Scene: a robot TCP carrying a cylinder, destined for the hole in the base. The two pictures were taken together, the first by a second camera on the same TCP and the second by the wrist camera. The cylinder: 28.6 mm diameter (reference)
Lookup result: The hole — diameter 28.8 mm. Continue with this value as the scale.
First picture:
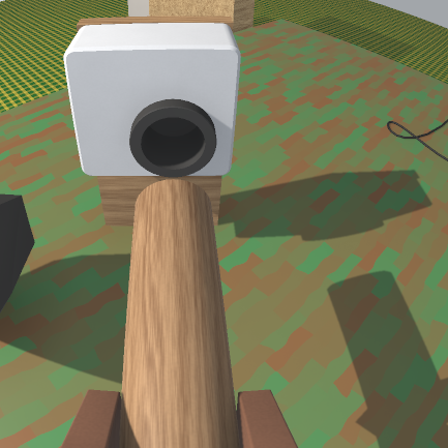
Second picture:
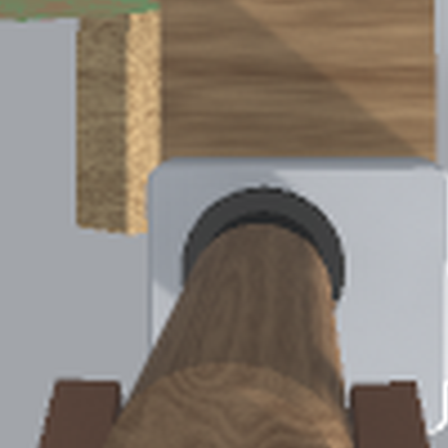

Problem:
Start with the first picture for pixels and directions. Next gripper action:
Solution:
Tilt the cylinder's back end 2 degrees away from the viewer, pivoting on its tip. Shift the cylinder 2.0 mm toward the viewer. Then guide it straight in.

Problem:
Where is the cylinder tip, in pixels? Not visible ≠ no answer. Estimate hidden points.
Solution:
(173, 205)

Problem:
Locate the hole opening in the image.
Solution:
(173, 144)

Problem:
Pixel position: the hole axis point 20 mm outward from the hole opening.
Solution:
(172, 173)

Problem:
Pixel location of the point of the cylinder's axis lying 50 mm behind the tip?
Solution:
(175, 319)

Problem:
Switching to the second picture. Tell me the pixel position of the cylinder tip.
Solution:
(259, 291)

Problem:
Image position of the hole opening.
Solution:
(263, 271)

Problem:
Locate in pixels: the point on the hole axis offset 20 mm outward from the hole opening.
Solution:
(261, 286)

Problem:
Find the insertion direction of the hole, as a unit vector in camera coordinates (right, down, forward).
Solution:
[0.01, 0.09, 1.00]

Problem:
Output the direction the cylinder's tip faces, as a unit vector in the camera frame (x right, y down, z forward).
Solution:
[0.03, 0.05, 1.00]

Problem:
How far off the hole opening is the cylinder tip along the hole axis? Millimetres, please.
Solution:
36.6 mm

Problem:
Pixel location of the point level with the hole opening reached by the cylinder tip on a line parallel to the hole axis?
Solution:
(262, 263)

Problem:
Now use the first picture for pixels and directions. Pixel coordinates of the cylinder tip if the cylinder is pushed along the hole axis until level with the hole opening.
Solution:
(173, 148)

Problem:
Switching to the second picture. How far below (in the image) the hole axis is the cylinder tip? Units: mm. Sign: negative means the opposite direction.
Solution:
-2.0

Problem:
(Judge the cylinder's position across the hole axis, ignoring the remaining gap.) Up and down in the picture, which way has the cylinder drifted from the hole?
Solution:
Up
